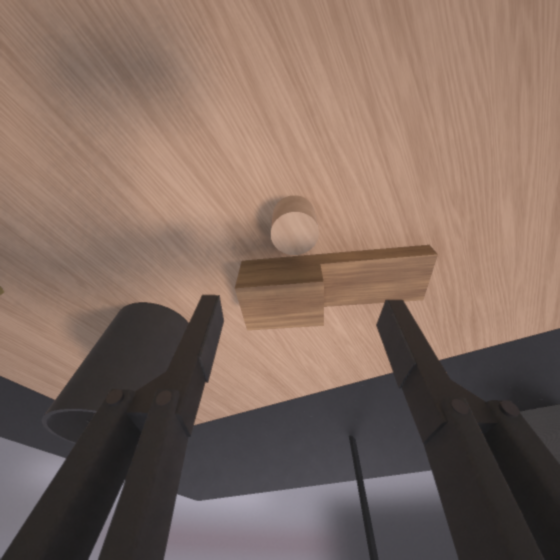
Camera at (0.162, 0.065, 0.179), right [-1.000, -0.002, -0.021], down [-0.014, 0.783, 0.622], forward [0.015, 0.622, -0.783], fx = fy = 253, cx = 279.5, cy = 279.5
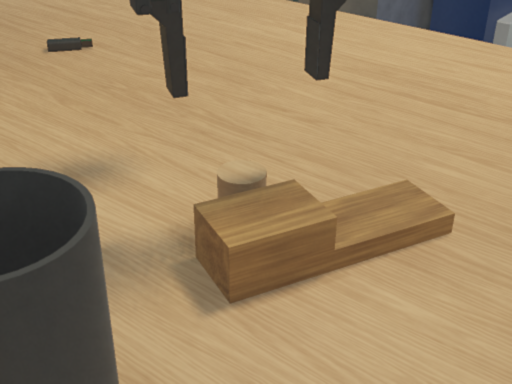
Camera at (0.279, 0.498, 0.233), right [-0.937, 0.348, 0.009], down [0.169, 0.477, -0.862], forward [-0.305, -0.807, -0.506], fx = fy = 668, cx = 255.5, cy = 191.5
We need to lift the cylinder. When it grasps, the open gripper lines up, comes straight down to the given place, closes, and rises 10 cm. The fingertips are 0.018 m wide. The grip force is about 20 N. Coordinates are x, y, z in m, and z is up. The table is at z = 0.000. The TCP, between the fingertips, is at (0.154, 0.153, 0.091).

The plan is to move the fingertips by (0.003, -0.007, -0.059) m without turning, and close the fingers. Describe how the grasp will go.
The fingers miss it, and close on air.

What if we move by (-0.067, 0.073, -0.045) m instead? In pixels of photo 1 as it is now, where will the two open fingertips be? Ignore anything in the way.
(329, 334) and (425, 337)

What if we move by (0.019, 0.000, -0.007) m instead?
(187, 298) and (338, 302)

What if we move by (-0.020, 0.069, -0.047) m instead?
(270, 328) and (366, 331)

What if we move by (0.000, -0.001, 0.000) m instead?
(221, 306) and (380, 311)
